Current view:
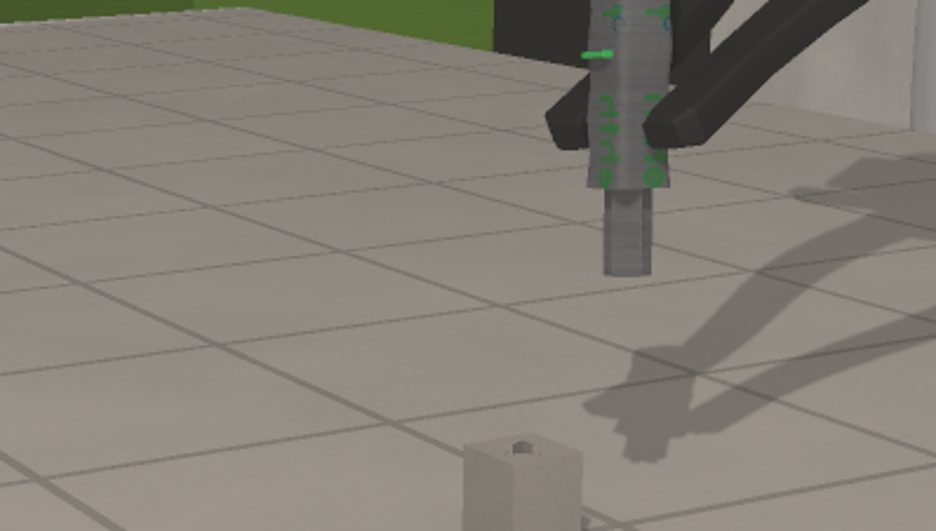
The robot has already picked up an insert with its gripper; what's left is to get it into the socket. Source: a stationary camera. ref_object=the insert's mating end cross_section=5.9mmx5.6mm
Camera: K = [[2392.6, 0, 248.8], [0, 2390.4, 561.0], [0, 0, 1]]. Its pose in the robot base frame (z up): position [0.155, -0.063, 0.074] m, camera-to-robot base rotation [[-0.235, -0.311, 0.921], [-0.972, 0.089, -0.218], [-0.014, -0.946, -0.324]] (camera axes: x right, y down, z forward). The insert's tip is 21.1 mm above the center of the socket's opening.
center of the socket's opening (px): (523, 448)
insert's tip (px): (627, 276)
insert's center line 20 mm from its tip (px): (629, 109)
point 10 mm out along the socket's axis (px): (525, 370)
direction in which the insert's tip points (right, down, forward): [0.02, 0.98, 0.17]
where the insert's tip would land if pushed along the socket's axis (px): (620, 442)

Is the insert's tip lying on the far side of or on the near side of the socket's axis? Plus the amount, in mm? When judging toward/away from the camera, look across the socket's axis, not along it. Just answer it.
3.7 mm to the far side

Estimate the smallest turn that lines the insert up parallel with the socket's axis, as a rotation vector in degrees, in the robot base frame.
[-2, -9, 0]

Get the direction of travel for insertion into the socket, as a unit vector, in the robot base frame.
[0.00, 0.00, -1.00]

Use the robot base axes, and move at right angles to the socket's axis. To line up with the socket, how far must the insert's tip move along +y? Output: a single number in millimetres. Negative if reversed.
12.5

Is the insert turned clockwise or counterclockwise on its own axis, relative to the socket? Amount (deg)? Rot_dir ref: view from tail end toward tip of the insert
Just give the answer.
5° clockwise

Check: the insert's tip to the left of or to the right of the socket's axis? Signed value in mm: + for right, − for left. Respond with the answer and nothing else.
12.0

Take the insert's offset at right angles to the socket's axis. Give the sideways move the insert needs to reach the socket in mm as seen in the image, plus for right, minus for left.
-12.0 mm

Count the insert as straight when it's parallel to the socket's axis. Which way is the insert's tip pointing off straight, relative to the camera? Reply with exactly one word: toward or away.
toward

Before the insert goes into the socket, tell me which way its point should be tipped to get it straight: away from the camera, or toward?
Away
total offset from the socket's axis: 12.5 mm
